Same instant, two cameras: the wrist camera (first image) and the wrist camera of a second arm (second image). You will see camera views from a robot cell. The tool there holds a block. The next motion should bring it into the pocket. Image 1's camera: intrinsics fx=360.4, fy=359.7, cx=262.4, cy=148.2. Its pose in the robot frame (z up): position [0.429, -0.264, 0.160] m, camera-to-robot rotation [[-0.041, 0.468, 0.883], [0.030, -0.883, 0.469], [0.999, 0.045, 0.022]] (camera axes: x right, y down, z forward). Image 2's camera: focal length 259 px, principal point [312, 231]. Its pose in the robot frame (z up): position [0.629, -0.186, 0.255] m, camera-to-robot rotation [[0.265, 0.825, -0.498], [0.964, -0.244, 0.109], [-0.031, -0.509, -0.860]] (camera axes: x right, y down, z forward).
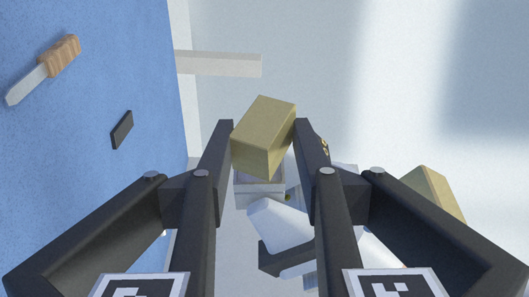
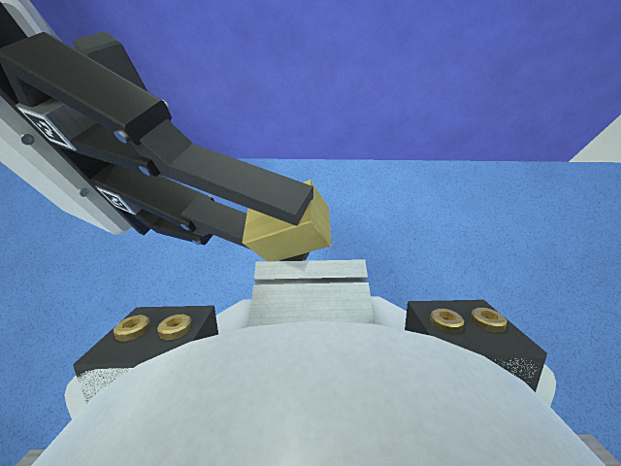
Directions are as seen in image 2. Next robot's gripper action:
Twist the block 26° anticlockwise, as seen from its back end. Shift the block 9 mm to the right and 3 mm further from the camera. Then guide it straight in.
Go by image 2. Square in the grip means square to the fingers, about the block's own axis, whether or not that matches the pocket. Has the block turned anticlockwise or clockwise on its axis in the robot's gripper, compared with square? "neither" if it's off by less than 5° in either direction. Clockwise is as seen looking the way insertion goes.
clockwise
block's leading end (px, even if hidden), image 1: [265, 152]
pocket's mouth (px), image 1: [259, 155]
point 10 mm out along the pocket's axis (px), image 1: [258, 141]
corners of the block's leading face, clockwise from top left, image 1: [261, 127], [293, 137], [268, 181], [234, 169]
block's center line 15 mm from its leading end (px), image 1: [263, 130]
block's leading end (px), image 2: [287, 245]
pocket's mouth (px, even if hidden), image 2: [310, 276]
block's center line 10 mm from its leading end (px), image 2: [288, 225]
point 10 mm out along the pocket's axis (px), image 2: [310, 253]
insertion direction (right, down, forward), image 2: [0.02, 0.83, -0.56]
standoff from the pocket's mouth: 12 mm
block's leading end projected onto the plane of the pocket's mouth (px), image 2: [286, 273]
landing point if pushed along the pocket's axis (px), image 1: [265, 168]
